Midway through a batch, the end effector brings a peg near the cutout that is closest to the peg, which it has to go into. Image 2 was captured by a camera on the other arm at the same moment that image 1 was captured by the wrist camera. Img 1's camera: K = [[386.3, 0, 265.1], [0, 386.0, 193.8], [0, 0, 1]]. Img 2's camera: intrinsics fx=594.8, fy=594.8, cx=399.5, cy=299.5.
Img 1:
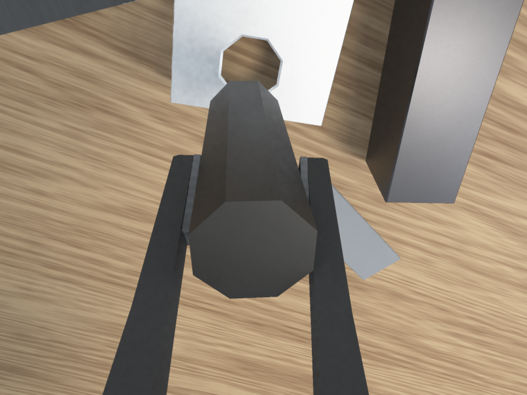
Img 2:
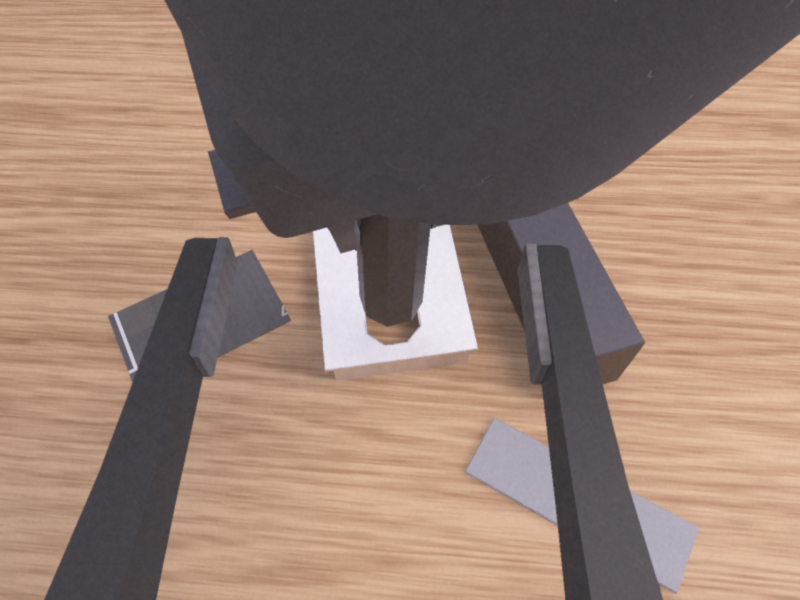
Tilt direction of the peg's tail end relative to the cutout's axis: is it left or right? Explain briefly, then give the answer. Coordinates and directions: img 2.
Tip at (390, 299)
50 mm back along its center line: (392, 228)
If it were straight, that would be at (384, 231)
The difference has a component of 7.8 px right
At about 2.71 px/mm, that's 7.8 / 2.71 = 2.9 mm
Its tail end leans asin(2.9 / 50) = 3° that way, so its tip points left
So: Right
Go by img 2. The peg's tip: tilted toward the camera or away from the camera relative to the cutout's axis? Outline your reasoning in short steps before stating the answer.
If it were straight, the peg would be seen about 30° from end-on
It's seen about 32° from end-on
Its tail end leans 32 - 30 = 2° away from the camera, so its tip points toward the camera
So: Toward
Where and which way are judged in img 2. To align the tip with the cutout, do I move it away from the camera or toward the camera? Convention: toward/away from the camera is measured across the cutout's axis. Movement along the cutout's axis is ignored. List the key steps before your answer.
Img 2: tip at (390, 299), cutout at (392, 319)
Img 1: tip at (244, 114), cutout at (250, 68)
Let g be the gap along the axis, d the offset away from img 2's camera, and s the offset to the right in img 2
s ≈ 0.3 mm
In img 2 it looks 8.9 mm out along the axis: 0.47 g + 0.88 d = 8.9
In img 1 it looks 17.2 mm out along the axis: 0.25 g - 0.96 d + 0.1 s = 17.2
Solving: g = 35.2 mm, d = -8.7 mm
So: Away
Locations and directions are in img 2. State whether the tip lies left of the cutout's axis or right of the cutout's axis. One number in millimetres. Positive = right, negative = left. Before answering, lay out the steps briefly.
Tip at (390, 299), cutout at (392, 319)
Gap along the axis ≈ 35.2 mm
Pushed straight in, it lands at (394, 334)
Its miss has a component of 0.5 px right
Scale that way ≈ 2.01 px/mm
Offset = 0.5 / 2.01 = 0.2 mm
So: 0.2
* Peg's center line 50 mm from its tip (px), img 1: (248, 175)
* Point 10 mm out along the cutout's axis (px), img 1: (249, 74)
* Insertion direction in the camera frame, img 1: [-0.01, -0.54, 0.84]
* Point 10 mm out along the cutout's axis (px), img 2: (391, 309)
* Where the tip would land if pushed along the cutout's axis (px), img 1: (247, 87)
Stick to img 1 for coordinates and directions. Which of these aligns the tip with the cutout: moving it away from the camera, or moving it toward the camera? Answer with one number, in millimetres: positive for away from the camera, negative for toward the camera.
-8.6
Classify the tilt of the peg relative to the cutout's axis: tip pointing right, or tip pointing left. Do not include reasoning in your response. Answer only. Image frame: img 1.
Left
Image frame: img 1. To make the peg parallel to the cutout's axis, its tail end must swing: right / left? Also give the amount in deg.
Left, 3°
